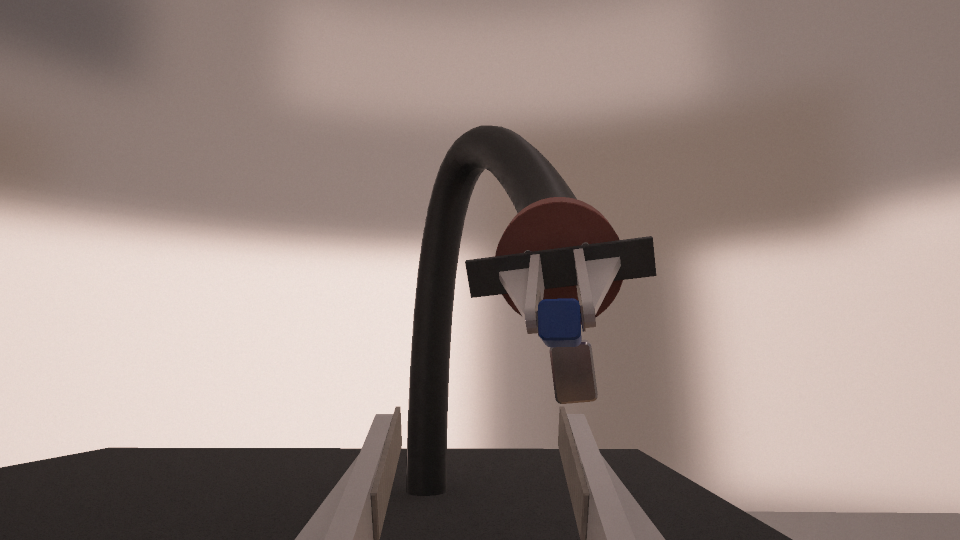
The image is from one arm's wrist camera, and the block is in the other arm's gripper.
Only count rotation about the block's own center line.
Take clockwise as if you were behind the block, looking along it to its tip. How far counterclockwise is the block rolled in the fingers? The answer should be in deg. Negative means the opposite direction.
5
